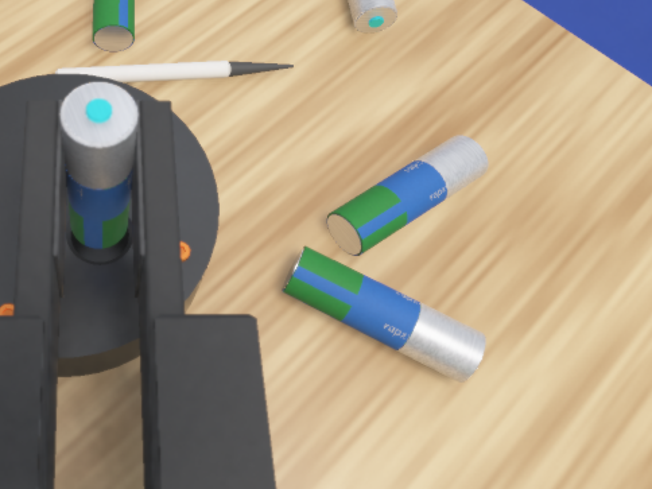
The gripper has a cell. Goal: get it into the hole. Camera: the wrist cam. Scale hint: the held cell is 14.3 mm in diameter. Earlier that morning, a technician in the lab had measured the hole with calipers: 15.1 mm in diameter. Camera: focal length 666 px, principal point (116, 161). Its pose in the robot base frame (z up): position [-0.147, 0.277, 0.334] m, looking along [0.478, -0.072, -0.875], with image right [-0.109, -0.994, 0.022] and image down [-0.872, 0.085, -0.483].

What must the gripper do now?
It's lined up and straight, so slide it straight in.

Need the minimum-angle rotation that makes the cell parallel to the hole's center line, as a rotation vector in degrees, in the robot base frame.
[0, 0, 0]

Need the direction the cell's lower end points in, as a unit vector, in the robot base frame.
[0.00, 0.00, -1.00]

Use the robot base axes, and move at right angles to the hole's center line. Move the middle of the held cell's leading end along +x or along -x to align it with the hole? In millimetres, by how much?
0 mm

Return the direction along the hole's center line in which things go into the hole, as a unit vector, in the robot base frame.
[0.00, 0.00, -1.00]

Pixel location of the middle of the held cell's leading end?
(99, 222)

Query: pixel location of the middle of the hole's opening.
(99, 232)

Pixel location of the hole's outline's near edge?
(99, 260)

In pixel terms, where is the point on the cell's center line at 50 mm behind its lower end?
(99, 112)

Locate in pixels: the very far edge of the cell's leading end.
(99, 196)

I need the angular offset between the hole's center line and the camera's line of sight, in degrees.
23°

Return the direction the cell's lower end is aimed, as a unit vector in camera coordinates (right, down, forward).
[-0.02, 0.48, 0.88]

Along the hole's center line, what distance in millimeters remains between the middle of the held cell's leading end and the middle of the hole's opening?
6 mm

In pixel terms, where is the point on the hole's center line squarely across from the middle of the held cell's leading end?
(99, 222)

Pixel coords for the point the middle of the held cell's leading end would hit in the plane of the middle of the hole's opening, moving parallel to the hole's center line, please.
(99, 232)
